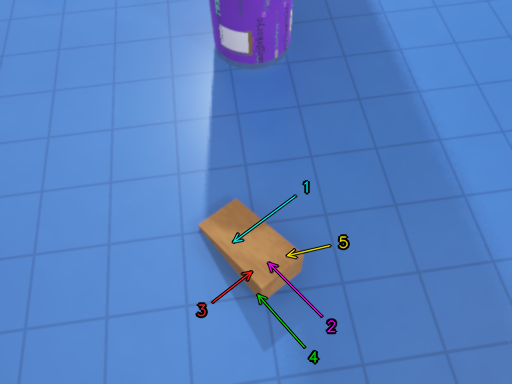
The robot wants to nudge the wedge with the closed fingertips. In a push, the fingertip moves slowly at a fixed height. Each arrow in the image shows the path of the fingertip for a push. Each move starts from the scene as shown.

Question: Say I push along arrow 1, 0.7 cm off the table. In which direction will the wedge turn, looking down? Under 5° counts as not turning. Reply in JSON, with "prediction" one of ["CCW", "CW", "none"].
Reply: {"prediction": "CCW"}

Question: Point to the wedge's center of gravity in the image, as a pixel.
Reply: (256, 252)

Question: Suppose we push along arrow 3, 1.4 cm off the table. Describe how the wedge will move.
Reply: It slides, and turns counterclockwise by about 10° (seen from above).
